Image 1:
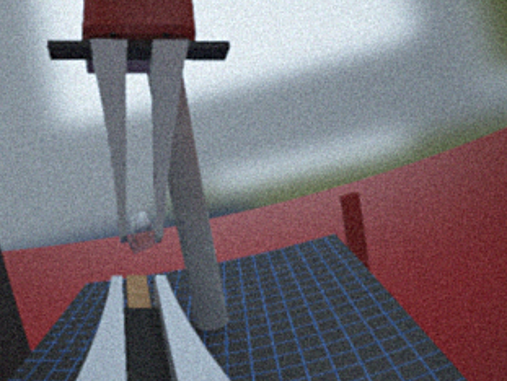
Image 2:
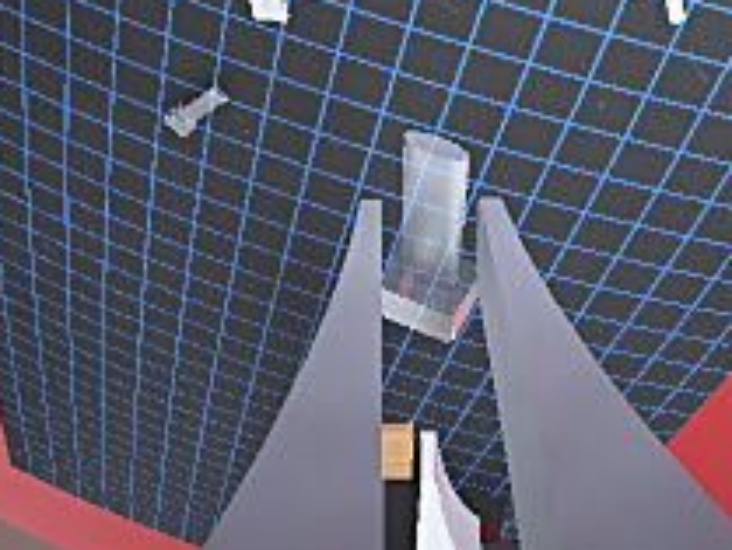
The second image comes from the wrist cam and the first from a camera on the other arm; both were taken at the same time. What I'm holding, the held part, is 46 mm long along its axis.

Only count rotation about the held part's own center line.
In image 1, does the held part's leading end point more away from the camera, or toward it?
toward
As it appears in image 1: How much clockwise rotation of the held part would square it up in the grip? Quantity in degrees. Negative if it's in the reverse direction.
28
